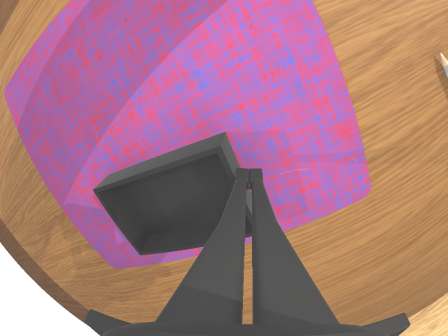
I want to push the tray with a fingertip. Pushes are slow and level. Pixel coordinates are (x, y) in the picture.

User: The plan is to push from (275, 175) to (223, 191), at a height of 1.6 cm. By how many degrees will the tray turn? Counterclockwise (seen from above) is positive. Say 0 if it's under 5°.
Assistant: 0
